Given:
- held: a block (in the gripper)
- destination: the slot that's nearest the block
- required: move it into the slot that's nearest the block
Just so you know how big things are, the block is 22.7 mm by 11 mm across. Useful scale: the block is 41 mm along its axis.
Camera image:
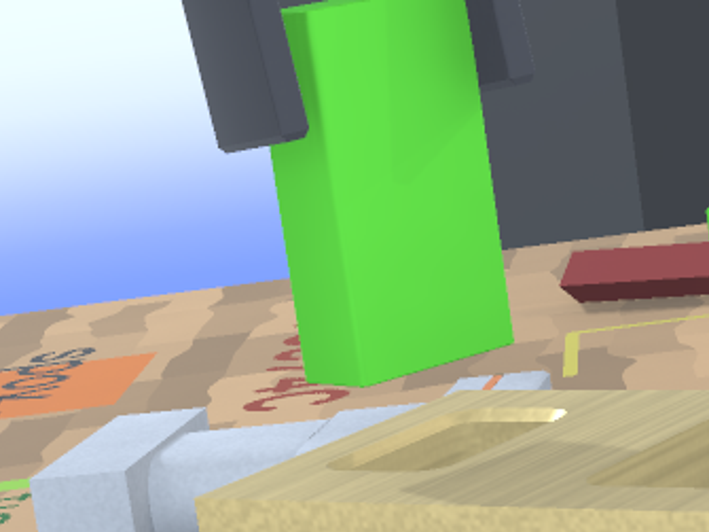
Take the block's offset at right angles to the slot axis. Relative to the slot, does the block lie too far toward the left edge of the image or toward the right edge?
It lies too far toward the left edge.
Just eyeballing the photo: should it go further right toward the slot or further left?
It should go further right.
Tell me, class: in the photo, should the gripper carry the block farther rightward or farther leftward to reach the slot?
It should carry it farther rightward.
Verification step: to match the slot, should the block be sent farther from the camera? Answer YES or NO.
YES
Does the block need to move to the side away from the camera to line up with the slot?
Yes
